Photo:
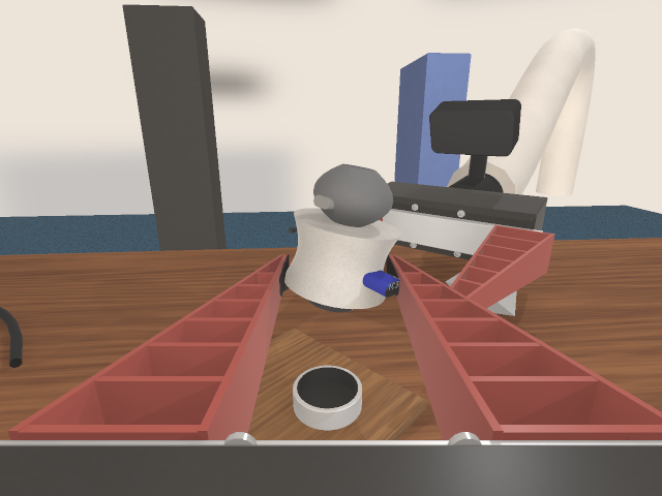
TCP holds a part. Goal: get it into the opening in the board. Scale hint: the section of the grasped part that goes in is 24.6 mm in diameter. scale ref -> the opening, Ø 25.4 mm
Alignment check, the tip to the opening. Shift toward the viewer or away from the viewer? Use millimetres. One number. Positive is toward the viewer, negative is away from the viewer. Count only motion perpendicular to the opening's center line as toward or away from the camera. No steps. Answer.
24.6
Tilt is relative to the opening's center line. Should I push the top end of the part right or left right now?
Left
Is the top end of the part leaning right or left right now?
Right
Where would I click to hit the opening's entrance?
(327, 386)
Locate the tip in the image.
(331, 299)
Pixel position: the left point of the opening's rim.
(297, 386)
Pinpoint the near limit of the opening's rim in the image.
(327, 408)
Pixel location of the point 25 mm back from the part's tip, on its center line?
(342, 248)
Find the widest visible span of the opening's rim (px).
61
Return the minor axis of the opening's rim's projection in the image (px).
41
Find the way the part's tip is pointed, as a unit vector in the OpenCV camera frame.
[-0.18, 0.94, 0.29]
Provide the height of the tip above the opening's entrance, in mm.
27.5
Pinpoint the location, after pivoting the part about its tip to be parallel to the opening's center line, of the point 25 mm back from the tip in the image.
(331, 247)
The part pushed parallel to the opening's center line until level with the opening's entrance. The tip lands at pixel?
(331, 351)
